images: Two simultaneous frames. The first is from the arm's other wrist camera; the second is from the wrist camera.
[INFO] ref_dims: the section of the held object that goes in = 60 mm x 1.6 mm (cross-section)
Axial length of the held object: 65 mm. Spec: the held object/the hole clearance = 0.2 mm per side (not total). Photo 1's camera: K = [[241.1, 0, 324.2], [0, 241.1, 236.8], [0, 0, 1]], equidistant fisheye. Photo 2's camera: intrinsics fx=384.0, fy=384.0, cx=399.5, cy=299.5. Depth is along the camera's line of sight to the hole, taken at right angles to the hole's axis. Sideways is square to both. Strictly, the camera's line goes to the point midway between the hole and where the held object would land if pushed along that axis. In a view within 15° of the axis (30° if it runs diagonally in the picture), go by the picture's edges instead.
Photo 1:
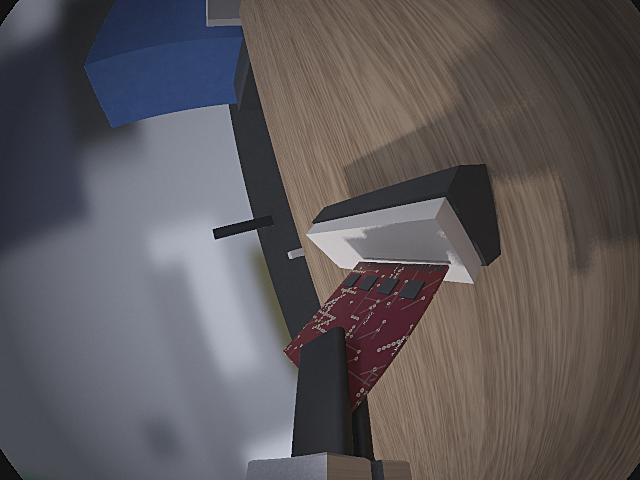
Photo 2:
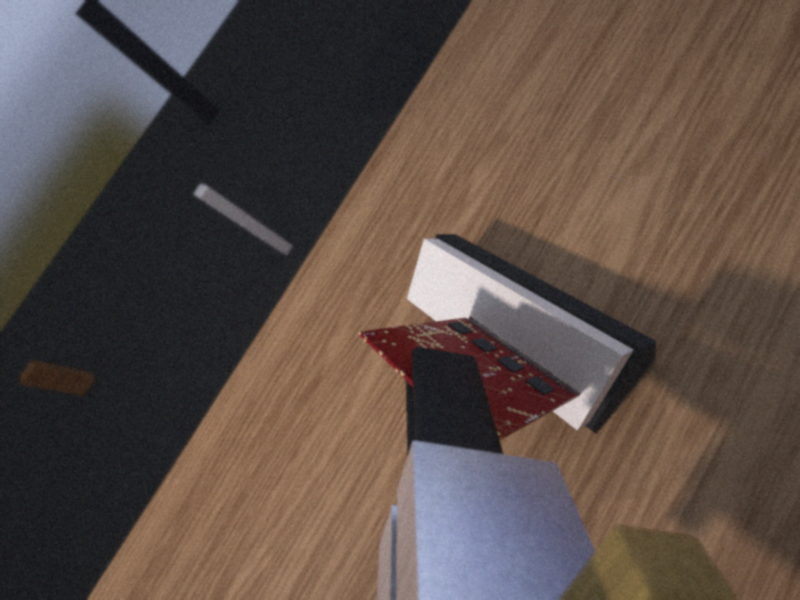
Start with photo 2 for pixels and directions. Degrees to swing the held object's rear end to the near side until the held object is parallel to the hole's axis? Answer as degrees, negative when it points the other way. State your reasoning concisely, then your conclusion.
If it were straight, the held object would be seen about 36° from end-on
It's seen about 31° from end-on
Its rear end leans 36 - 31 = 5° to the near side, so its leading end points to the far side
Answer: -5

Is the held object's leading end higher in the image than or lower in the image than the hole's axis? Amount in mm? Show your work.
Leading end at (515, 353), hole at (517, 352)
Gap along the axis ≈ 2.0 mm
Pushed straight in, it lands at (517, 352)
Its miss has a component of 0.2 px toward the bottom of the picture
Scale that way ≈ 2.32 px/mm
Offset = 0.2 / 2.32 = 0.1 mm
Answer: 0.1 mm lower

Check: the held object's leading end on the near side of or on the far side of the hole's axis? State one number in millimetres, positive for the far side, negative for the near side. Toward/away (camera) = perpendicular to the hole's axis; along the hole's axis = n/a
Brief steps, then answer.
Photo 2: leading end at (515, 353), hole at (517, 352)
Photo 1: leading end at (396, 263), hole at (398, 260)
Let g be the gap along the axis, d the offset away from photo 2's camera, and s the offset downward in photo 2
s ≈ 0.1 mm
In photo 2 it looks 1.1 mm out along the axis: 0.58 g + 0.82 d = 1.1
In photo 1 it looks 1.8 mm out along the axis: 0.91 g + 0.41 d - 0.1 s = 1.8
Solving: g = 2.0 mm, d = -0.1 mm
Answer: -0.1

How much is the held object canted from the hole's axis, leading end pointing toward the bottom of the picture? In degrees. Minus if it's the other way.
2
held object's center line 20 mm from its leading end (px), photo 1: (373, 296)
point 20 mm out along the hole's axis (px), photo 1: (376, 294)
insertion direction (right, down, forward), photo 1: [0.59, -0.74, 0.33]
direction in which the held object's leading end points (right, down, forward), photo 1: [0.63, -0.68, 0.37]
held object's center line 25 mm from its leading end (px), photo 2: (482, 362)
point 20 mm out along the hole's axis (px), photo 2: (490, 361)
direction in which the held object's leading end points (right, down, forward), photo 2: [0.72, -0.05, 0.69]
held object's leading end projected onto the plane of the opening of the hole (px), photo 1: (398, 260)

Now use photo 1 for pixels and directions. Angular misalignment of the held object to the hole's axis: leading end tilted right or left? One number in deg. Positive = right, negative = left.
3
